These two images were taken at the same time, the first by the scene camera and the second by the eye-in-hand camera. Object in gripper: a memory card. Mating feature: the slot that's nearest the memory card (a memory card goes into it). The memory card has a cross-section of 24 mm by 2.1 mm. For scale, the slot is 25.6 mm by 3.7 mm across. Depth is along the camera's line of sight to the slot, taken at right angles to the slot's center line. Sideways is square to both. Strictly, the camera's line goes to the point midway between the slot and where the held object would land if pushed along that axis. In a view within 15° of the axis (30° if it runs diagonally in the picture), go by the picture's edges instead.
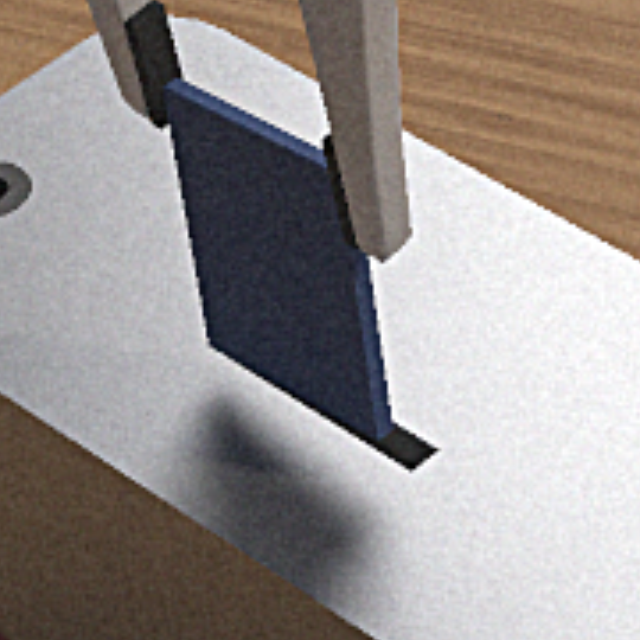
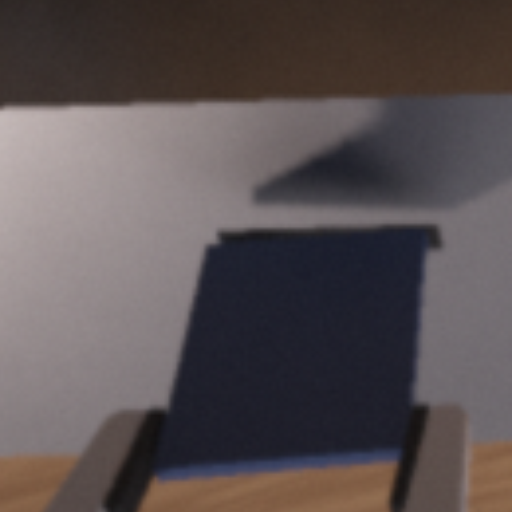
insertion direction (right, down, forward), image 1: [0.03, 0.76, 0.65]
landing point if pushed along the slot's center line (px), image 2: [325, 216]
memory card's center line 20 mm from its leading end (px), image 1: [273, 226]
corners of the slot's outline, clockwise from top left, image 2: [214, 231], [437, 224], [442, 248], [222, 255]
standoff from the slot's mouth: 4.3 mm
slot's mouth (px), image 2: [329, 240]

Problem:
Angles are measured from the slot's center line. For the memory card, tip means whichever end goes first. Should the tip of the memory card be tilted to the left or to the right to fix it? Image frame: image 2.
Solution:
The tip should be tilted to the right.
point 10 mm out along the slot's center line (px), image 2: [311, 300]
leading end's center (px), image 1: [299, 388]
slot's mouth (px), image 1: [330, 401]
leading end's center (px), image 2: [318, 241]

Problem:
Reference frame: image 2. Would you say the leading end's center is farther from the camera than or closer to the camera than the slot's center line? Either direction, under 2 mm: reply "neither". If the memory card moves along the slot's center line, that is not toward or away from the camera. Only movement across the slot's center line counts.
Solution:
closer

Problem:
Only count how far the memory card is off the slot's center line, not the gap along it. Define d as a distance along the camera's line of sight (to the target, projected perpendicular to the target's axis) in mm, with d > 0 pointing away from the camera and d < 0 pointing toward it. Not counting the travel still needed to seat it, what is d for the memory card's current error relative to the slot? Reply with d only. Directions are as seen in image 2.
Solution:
-3.4

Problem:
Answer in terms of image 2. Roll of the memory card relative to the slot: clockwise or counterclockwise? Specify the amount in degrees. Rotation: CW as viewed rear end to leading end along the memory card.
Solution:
1° clockwise

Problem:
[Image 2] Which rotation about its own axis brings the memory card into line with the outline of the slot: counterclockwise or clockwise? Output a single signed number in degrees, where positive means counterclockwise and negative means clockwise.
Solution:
1
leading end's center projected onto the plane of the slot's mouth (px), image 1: [302, 419]
